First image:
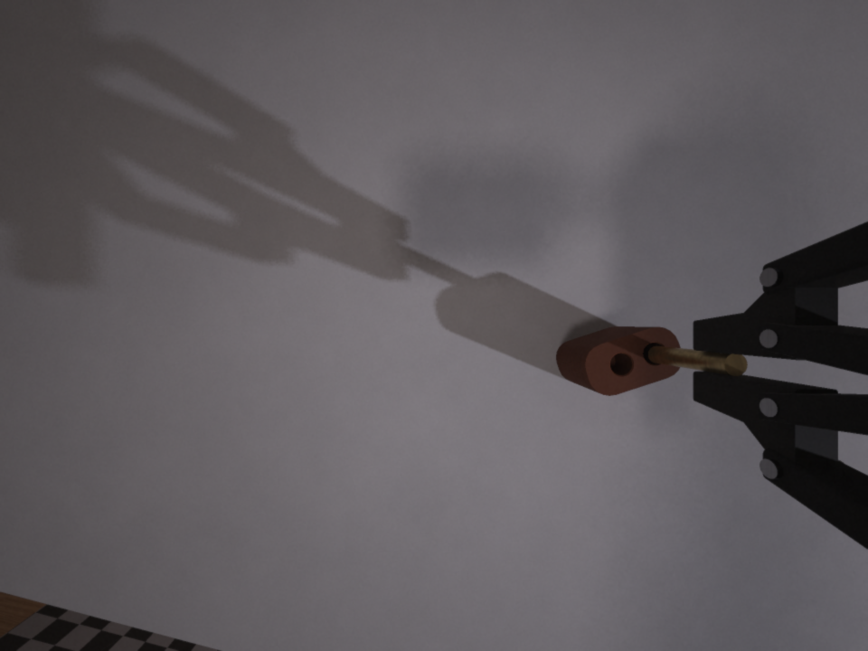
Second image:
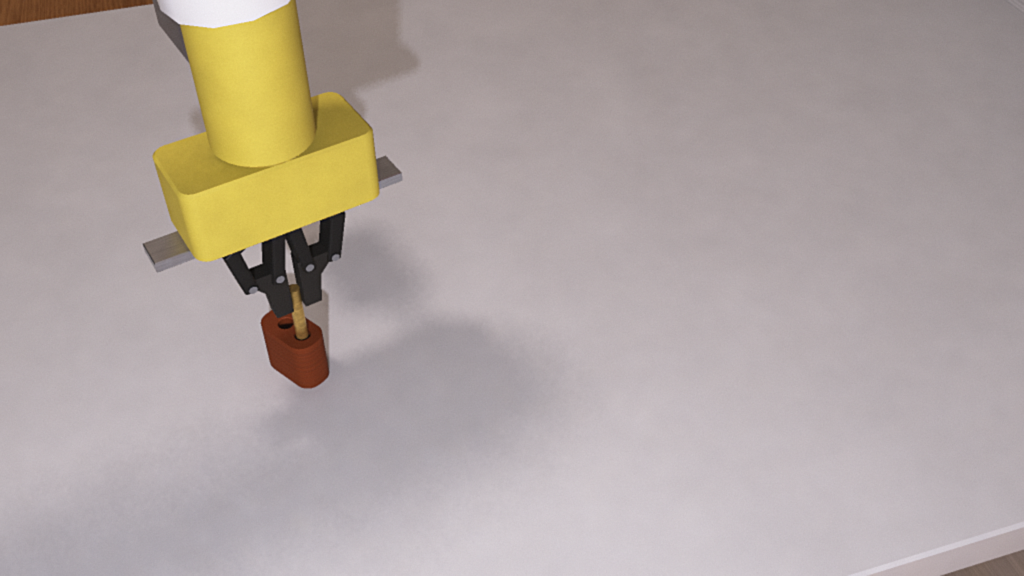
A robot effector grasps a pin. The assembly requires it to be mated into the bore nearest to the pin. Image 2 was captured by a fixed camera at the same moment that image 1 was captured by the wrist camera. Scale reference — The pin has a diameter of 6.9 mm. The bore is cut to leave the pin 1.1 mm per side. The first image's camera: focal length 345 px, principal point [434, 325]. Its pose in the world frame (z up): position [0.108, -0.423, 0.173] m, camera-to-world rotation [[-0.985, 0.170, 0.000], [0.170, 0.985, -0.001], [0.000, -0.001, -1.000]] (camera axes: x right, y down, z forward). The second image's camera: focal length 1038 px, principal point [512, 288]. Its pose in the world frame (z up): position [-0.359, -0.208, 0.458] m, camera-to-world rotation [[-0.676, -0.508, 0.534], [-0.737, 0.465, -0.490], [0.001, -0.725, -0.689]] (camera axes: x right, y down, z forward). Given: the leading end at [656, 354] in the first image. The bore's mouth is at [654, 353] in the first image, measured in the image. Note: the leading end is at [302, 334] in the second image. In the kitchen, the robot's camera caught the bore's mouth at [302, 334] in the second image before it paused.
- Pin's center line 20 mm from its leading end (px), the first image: [694, 359]
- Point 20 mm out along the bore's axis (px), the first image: [691, 358]
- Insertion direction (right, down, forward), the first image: [0.00, 0.00, 1.00]
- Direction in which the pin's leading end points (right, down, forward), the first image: [0.00, 0.00, 1.00]
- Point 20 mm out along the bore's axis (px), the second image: [297, 309]
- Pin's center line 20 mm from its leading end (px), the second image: [297, 309]
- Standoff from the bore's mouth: 0.2 mm
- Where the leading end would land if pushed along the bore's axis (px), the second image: [302, 335]
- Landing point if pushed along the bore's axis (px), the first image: [656, 354]
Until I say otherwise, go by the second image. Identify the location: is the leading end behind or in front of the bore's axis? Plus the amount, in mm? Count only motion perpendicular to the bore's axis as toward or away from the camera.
0.7 mm in front
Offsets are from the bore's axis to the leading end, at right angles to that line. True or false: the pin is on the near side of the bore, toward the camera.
True
